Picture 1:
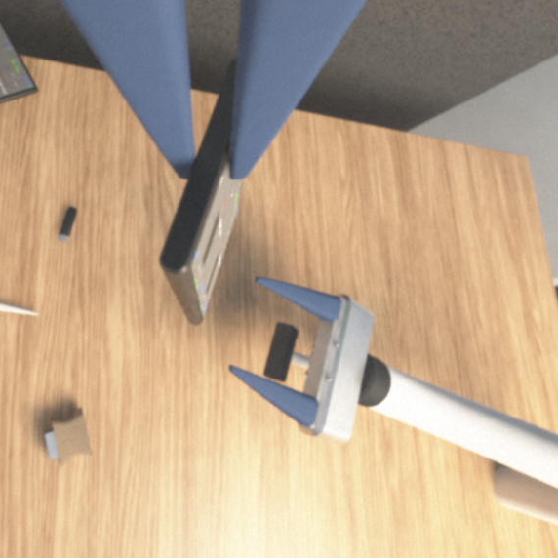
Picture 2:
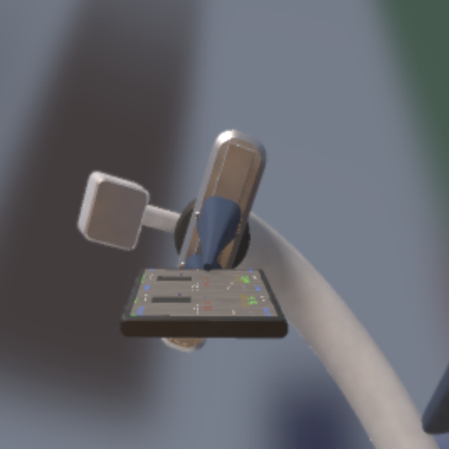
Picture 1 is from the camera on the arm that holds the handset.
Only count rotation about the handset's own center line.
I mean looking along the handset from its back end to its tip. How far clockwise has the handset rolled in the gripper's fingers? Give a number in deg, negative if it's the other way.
18
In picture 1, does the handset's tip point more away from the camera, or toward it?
away
